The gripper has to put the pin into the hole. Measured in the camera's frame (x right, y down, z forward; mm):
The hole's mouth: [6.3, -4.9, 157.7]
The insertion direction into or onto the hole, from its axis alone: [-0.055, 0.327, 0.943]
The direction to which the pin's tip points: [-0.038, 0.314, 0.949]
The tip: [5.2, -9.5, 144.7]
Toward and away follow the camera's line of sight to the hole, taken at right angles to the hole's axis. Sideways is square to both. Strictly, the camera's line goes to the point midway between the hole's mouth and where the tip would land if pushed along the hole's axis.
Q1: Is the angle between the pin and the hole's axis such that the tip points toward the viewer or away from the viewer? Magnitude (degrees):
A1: Away, 1°
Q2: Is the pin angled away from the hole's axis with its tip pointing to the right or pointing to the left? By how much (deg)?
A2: Right, 1°
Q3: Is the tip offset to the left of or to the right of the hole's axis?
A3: Left
